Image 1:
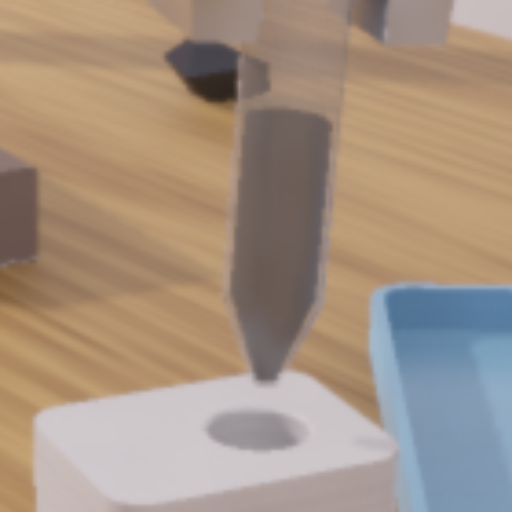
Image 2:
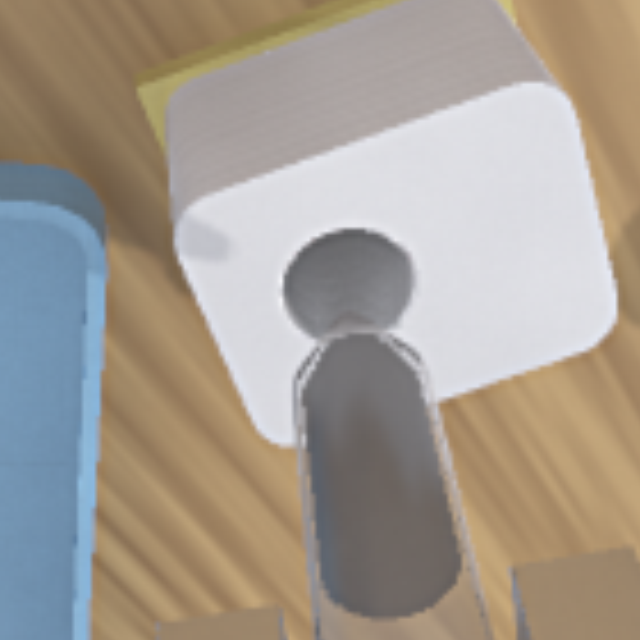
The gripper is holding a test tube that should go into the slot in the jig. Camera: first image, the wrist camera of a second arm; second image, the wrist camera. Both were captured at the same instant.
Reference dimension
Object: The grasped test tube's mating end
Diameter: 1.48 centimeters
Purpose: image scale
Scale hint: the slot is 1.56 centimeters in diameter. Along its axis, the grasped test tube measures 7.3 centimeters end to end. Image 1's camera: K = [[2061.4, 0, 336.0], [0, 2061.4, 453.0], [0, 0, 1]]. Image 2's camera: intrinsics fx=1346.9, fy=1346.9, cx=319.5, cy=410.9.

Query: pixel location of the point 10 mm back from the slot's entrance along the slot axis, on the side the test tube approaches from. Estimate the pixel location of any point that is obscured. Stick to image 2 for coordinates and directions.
(361, 335)
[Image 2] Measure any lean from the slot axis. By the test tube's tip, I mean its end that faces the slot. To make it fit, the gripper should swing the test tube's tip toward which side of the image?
Left
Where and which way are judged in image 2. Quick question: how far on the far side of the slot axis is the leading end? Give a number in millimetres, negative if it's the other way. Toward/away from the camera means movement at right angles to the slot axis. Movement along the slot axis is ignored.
+0.1
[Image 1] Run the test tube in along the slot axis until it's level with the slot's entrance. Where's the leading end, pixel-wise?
(263, 426)
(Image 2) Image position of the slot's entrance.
(348, 290)
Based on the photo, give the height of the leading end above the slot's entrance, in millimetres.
7.0 mm
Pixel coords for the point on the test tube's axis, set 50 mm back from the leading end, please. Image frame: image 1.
(294, 50)
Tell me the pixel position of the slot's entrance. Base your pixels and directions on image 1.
(258, 428)
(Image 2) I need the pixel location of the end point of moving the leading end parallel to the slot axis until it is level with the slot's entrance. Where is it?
(341, 293)
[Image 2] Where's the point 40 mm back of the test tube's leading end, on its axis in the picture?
(390, 566)
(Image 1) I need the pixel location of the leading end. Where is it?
(265, 383)
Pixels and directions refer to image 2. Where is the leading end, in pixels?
(350, 325)
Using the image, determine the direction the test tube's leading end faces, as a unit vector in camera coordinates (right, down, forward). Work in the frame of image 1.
[-0.10, 0.91, 0.40]
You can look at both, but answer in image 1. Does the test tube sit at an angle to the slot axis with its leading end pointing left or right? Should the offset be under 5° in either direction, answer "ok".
ok
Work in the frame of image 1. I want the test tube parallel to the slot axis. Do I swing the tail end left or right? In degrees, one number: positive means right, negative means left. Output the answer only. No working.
-3
